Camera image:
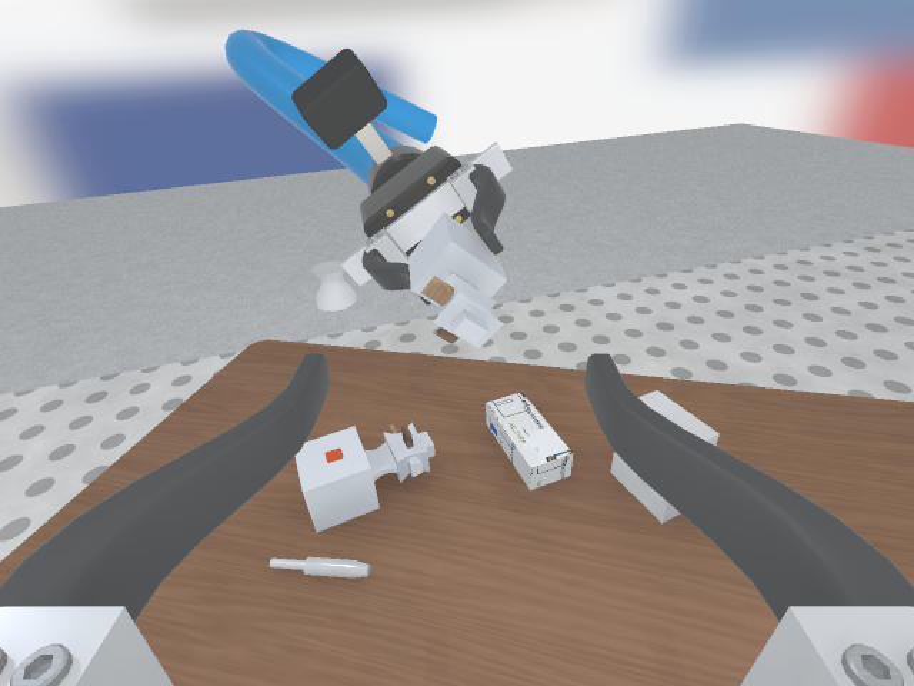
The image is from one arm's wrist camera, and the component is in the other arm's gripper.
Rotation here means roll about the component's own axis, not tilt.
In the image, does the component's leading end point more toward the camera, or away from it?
Toward
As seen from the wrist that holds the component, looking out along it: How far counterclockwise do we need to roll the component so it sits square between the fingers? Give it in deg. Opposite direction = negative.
18
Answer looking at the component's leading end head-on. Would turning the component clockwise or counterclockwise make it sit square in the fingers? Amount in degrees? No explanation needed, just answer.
Clockwise, 18 degrees
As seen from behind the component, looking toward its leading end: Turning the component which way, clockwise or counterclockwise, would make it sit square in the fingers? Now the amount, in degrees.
Counterclockwise, 18 degrees
